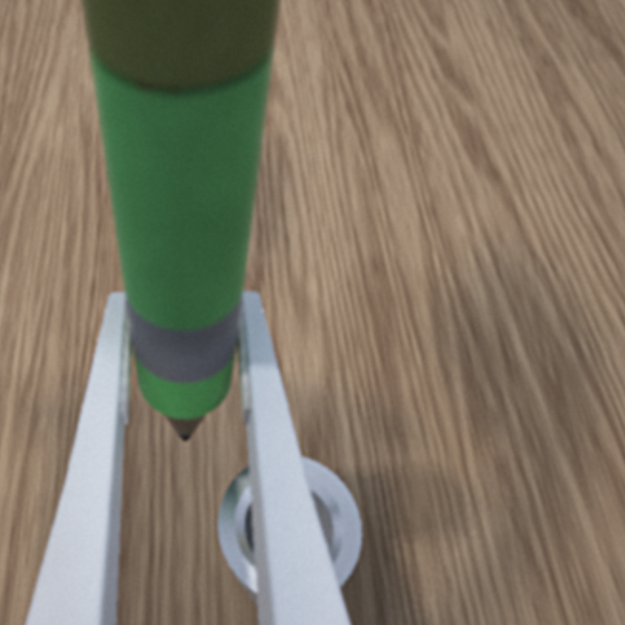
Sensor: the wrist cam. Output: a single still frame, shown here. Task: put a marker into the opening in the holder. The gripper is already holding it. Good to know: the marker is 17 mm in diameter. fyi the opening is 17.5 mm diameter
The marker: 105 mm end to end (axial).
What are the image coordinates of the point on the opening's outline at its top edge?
[284, 479]
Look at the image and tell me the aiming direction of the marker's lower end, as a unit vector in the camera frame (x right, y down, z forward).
[0.02, 0.59, 0.81]
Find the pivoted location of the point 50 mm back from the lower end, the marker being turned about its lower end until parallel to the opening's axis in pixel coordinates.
[135, 331]
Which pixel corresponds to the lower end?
[185, 438]
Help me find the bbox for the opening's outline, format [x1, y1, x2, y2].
[244, 479, 333, 573]
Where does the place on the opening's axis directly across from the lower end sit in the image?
[288, 524]
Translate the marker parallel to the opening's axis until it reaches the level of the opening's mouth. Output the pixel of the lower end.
[185, 438]
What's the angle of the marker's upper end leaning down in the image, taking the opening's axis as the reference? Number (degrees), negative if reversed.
-4
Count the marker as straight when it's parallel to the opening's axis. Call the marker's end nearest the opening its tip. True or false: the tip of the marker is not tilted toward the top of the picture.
True
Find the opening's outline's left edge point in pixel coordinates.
[243, 526]
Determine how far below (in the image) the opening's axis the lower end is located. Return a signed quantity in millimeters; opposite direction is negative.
-18.4
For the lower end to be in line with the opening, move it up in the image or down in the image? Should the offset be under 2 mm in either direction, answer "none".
down
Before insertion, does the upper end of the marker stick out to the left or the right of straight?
right
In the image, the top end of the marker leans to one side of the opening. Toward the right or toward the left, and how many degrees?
Toward the right, 8°
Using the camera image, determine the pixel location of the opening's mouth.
[288, 524]
